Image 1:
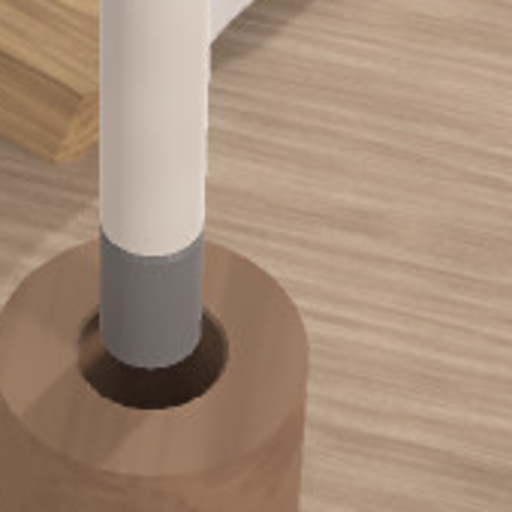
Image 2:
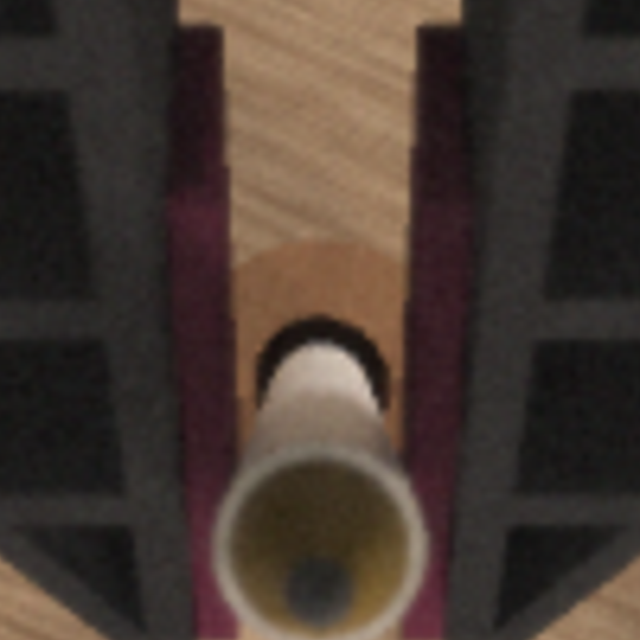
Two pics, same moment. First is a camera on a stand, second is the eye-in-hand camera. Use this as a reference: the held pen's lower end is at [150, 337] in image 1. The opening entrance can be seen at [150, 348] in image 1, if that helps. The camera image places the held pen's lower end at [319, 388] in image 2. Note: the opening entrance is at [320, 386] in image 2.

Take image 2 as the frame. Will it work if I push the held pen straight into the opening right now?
Yes. It's lined up and straight, so slide it straight in.
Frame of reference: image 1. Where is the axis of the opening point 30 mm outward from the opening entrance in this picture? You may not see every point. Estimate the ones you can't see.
[154, 83]
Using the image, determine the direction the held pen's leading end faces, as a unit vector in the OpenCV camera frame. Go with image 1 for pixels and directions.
[0.00, 0.78, 0.63]
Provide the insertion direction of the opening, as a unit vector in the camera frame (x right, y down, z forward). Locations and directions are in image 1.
[0.00, 0.78, 0.63]
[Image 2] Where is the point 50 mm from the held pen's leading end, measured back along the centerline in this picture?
[319, 424]
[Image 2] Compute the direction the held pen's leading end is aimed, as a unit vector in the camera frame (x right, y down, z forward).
[0.00, -0.15, 0.99]
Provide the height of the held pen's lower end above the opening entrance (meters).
0.001 m
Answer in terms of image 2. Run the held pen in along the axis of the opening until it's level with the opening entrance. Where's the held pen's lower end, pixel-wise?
[319, 387]
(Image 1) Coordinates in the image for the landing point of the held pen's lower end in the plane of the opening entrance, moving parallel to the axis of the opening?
[149, 349]
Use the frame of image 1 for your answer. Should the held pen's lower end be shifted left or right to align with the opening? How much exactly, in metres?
0.000 m
